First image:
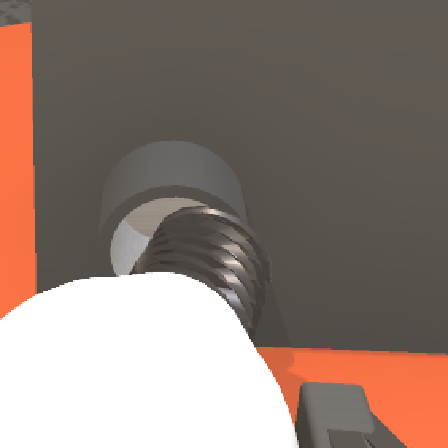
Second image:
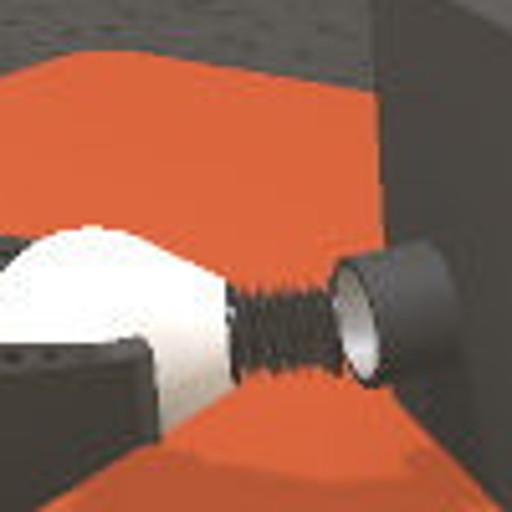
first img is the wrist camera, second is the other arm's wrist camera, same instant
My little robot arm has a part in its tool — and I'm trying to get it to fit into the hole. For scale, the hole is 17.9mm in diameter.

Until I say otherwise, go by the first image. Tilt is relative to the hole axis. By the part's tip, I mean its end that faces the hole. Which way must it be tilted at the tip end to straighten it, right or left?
left
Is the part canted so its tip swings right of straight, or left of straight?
Right
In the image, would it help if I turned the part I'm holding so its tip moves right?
No
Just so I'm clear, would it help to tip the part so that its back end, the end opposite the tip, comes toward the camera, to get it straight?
No
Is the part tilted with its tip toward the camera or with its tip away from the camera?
It's tilted 2° with its tip away from the camera.
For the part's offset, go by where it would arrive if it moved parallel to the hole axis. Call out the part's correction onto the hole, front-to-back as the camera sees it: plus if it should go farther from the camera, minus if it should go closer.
+1.8 mm
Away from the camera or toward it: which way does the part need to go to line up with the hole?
away
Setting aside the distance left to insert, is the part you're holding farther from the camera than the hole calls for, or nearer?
Nearer
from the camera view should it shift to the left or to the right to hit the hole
to the left
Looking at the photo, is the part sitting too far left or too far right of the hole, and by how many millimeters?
Too far right, 5.0 mm
